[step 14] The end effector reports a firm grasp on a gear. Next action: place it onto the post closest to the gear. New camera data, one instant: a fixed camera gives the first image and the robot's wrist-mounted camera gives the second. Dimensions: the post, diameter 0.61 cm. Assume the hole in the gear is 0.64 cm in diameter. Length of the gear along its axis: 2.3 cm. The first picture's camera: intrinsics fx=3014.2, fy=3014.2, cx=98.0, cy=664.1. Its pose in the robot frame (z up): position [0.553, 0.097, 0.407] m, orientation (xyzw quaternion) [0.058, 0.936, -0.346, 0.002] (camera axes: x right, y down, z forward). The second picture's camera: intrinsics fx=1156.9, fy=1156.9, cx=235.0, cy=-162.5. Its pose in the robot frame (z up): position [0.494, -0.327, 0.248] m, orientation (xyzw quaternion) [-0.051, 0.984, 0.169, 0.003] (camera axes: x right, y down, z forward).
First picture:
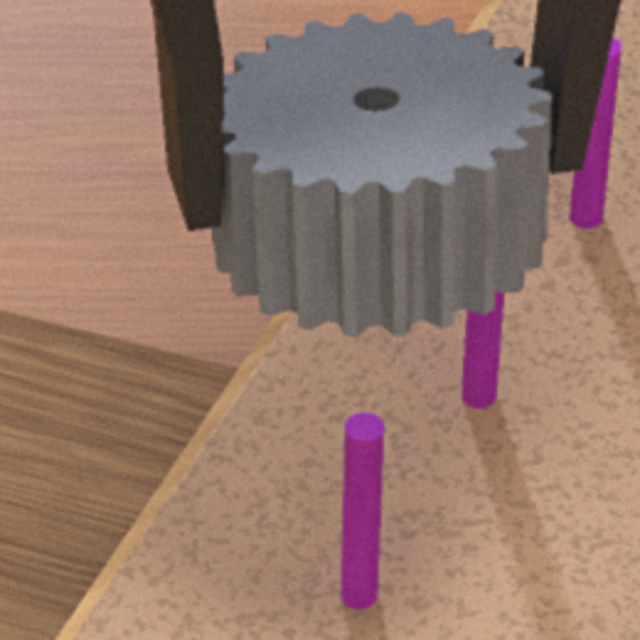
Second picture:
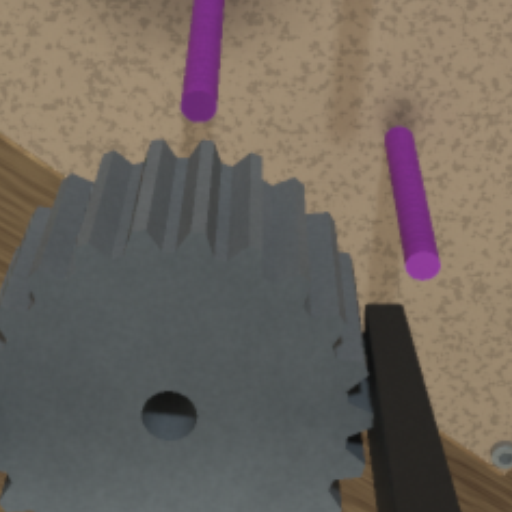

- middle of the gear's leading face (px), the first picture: (378, 240)
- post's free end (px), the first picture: (364, 426)
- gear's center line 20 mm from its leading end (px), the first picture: (376, 116)
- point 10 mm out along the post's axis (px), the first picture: (366, 378)
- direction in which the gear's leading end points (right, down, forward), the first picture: [0.08, 0.75, 0.66]
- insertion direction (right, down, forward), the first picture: [0.04, 0.65, 0.76]
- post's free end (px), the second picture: (198, 106)
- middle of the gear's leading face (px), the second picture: (182, 300)
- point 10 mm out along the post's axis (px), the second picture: (195, 141)
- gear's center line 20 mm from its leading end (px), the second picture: (171, 400)
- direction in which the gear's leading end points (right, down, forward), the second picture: [0.02, -0.19, 0.98]
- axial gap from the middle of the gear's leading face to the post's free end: 40.6 mm
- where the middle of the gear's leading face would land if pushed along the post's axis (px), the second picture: (199, 127)
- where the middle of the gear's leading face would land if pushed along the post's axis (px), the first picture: (371, 445)
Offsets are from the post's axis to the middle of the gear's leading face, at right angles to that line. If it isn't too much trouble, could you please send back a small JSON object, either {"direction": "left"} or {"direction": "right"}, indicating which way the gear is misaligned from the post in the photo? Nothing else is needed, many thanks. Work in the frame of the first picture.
{"direction": "right"}
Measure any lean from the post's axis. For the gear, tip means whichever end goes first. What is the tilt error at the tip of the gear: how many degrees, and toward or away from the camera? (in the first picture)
8° toward the camera
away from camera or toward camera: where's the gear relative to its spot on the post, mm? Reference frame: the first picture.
toward camera, 3.9 mm
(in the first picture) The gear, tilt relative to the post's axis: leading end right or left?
right
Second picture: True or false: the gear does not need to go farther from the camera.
True
